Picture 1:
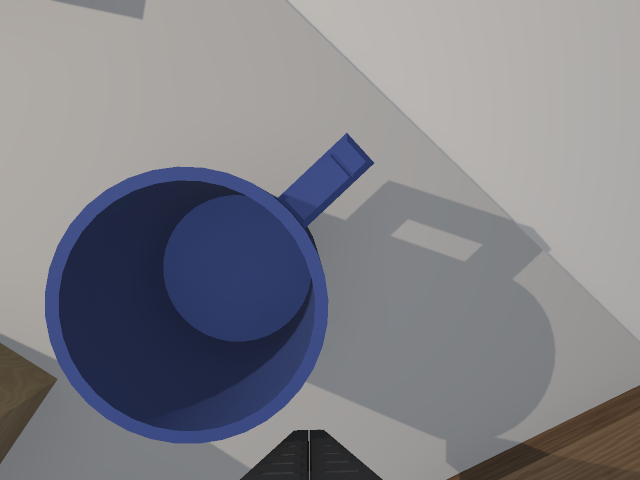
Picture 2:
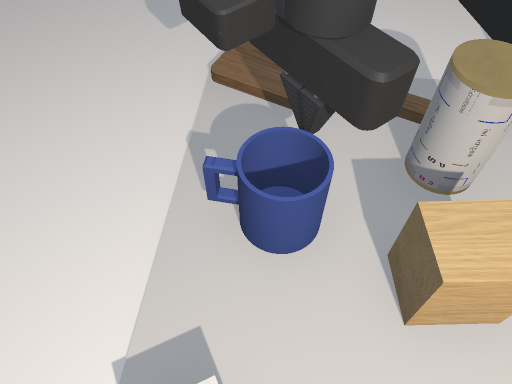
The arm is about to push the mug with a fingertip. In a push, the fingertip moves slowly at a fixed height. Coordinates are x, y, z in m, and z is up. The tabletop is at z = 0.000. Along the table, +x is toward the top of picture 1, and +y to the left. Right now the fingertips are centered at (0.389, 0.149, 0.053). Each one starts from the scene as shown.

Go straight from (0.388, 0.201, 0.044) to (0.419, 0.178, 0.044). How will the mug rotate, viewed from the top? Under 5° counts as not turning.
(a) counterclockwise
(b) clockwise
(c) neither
a

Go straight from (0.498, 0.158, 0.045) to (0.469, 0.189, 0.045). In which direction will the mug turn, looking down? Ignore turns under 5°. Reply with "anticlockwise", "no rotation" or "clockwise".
anticlockwise
